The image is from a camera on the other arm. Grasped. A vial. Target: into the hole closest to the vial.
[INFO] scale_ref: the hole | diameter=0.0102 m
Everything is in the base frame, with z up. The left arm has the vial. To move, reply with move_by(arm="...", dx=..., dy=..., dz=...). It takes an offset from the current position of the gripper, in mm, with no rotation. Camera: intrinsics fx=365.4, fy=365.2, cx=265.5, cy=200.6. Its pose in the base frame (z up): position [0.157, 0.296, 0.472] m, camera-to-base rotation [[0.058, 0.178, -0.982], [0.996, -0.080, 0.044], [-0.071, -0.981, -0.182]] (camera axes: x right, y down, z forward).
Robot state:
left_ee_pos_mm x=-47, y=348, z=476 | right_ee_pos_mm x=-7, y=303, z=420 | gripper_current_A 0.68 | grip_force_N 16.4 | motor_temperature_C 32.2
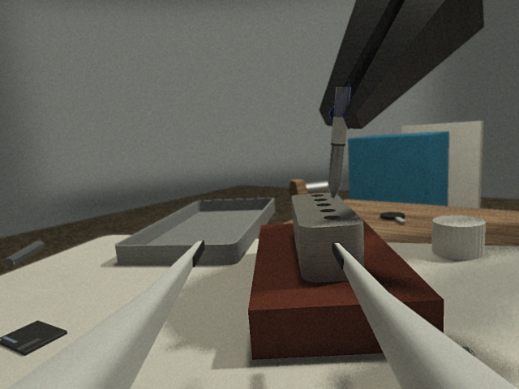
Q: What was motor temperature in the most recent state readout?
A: 32.2 C
